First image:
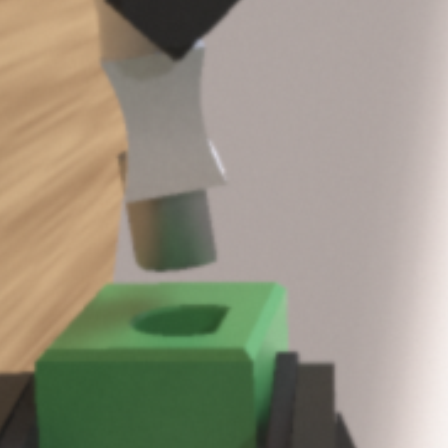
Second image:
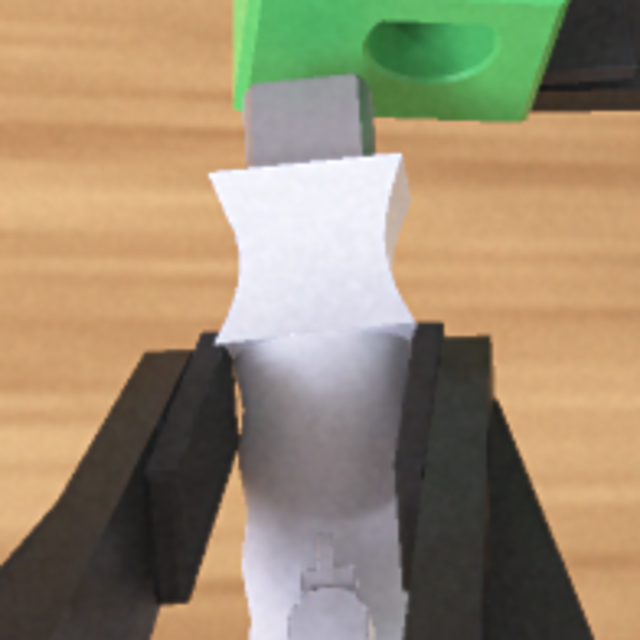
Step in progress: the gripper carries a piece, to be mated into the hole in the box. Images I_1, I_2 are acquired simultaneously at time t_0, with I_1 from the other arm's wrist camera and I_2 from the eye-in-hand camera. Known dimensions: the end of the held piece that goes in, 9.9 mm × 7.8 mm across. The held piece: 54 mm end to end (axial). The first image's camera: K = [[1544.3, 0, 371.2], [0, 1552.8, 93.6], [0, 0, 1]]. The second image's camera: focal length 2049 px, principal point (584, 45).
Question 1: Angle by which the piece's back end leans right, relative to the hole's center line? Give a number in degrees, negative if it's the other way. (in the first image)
-7
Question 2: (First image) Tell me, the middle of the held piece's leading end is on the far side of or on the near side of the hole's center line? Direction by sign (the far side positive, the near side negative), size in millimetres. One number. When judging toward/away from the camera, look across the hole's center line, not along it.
10
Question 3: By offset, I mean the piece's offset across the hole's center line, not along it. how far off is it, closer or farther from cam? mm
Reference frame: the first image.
farther, 10 mm
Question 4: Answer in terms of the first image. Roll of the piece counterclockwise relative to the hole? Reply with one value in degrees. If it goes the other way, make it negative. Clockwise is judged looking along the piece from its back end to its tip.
13
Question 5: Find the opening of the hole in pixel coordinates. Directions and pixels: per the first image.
(188, 319)
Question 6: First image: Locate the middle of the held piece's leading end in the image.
(186, 256)
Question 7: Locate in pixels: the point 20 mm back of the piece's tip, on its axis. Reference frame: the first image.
(152, 56)
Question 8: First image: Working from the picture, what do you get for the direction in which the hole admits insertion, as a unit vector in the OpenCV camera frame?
[0.02, 0.99, 0.13]
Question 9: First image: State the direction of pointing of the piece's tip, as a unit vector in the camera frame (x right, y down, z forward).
[0.14, 0.97, 0.17]
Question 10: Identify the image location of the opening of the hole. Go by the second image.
(432, 46)
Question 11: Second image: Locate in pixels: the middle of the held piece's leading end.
(307, 93)
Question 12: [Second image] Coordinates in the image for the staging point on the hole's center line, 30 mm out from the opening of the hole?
(452, 400)
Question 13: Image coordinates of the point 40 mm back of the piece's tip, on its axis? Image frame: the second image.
(338, 618)
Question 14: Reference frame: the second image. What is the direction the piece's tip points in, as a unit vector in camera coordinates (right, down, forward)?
[-0.11, -0.89, 0.44]
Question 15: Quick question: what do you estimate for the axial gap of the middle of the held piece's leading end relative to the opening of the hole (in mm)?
4 mm
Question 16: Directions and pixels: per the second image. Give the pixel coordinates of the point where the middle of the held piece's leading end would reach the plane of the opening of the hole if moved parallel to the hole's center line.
(307, 53)
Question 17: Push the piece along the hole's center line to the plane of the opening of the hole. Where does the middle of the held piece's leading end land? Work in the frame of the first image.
(187, 293)
